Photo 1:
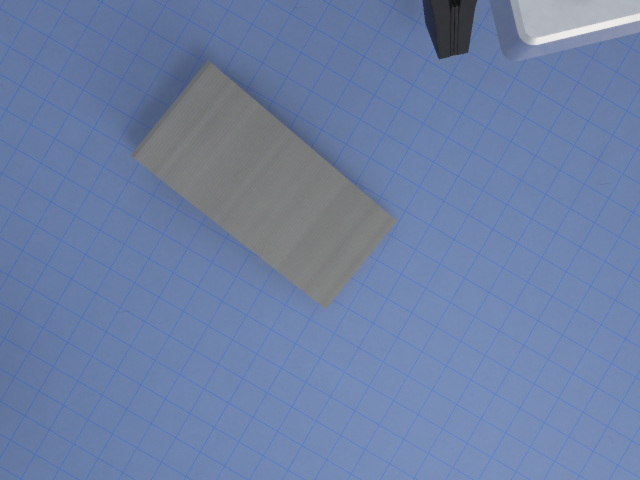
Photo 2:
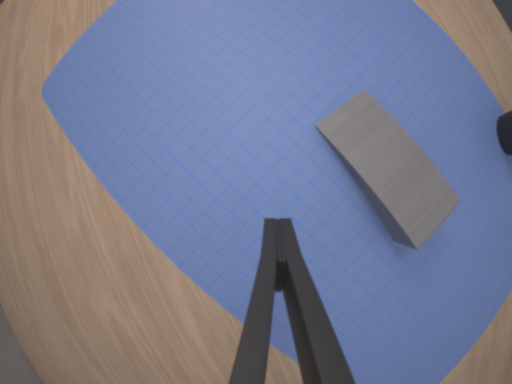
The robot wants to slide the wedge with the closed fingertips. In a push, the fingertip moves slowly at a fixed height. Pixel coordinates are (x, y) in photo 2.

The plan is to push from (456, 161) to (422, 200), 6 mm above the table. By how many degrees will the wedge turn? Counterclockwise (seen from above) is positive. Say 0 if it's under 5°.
-26
